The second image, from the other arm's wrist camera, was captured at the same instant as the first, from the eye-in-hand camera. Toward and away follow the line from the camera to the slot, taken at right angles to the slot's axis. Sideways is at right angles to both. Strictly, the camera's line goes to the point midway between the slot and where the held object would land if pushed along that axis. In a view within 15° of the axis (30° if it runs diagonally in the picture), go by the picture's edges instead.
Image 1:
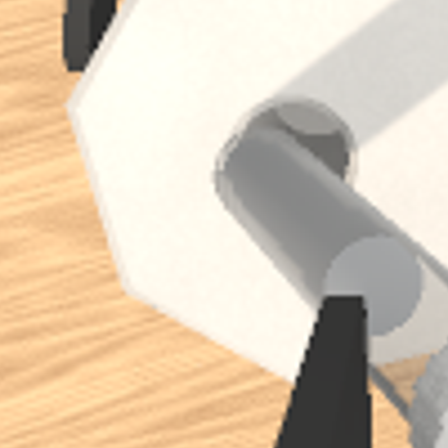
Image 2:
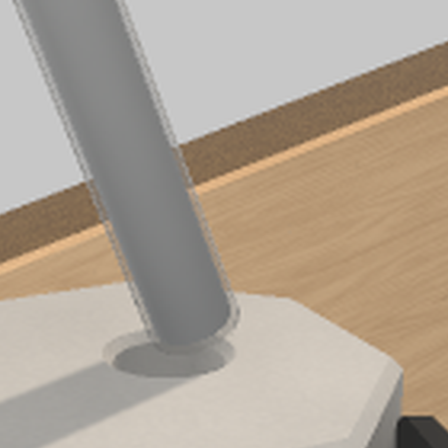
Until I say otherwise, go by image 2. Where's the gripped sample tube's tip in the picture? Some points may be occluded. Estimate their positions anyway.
(197, 332)
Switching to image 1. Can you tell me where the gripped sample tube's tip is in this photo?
(258, 171)
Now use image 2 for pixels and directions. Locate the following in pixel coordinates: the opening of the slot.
(168, 351)
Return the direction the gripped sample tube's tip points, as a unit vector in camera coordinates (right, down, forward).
[0.35, 0.88, 0.33]
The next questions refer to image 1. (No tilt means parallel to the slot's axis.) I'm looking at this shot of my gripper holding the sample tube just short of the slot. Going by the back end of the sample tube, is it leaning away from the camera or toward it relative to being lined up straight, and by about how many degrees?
Toward the camera, 10°
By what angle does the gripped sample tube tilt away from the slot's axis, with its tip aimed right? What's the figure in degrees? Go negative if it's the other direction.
-18
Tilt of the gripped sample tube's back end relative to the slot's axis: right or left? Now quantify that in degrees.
18 degrees right
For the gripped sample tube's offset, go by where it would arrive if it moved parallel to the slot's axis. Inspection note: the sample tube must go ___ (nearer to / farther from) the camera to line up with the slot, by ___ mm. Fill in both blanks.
Nearer to, 1.9 mm
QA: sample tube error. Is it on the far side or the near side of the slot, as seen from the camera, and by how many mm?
Far side, 1.9 mm
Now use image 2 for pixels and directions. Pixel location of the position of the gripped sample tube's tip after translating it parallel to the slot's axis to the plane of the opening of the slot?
(197, 347)
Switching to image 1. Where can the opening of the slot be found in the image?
(291, 160)
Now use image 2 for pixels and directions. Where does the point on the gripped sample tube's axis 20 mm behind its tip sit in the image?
(132, 164)
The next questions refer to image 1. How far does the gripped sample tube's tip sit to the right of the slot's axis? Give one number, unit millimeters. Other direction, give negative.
-2.8
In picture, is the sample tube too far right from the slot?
No
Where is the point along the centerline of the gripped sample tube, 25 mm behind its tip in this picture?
(321, 234)
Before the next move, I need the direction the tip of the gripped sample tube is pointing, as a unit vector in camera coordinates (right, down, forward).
[-0.36, -0.13, 0.92]
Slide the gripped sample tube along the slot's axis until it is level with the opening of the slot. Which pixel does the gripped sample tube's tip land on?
(260, 167)
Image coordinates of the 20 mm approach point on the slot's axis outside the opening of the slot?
(270, 218)
